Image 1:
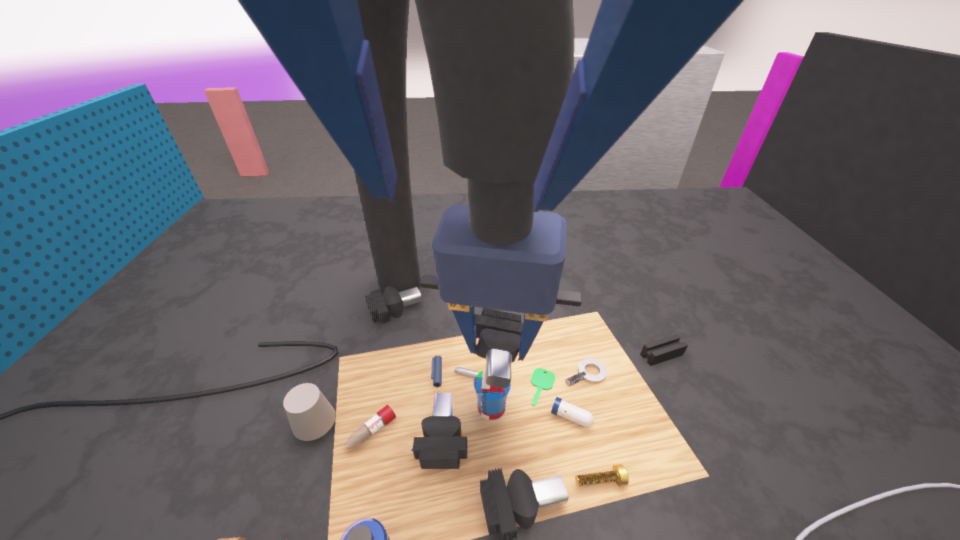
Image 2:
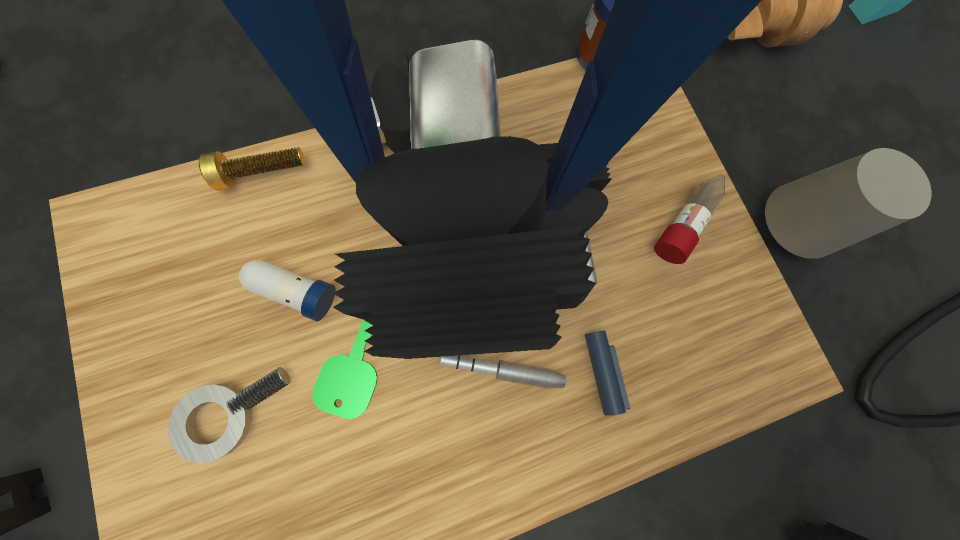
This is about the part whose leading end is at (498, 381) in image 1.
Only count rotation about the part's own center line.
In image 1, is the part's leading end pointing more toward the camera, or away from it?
toward
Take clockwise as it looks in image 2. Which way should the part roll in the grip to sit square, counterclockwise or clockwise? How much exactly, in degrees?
12 degrees clockwise
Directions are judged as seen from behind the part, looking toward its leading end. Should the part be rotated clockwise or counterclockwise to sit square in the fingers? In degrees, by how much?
12 degrees clockwise
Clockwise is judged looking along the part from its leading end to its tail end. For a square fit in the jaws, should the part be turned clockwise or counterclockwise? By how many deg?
12 degrees counterclockwise
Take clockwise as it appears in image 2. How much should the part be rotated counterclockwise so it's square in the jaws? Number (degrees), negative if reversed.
-12
